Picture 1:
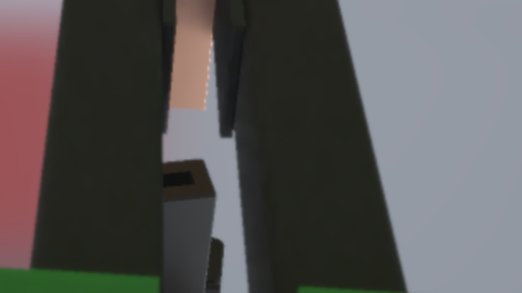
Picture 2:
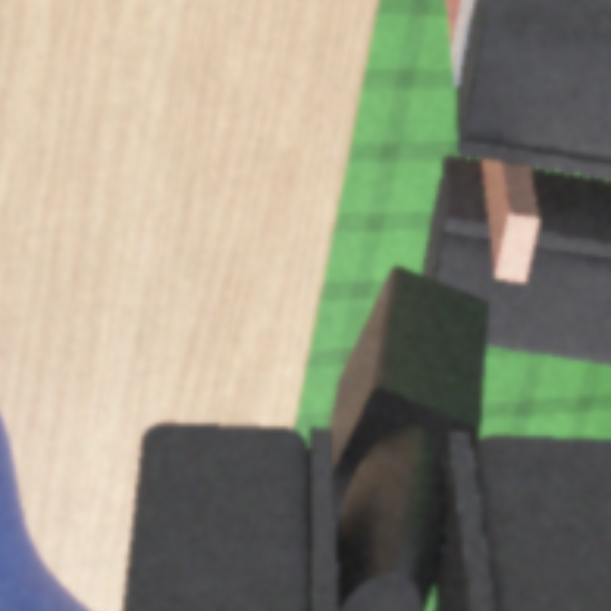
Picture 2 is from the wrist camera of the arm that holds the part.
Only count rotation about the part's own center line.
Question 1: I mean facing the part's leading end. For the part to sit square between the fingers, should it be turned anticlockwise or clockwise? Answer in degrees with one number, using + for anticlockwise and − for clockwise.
-19

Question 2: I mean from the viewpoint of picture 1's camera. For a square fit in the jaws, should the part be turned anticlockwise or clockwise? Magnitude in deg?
19° clockwise
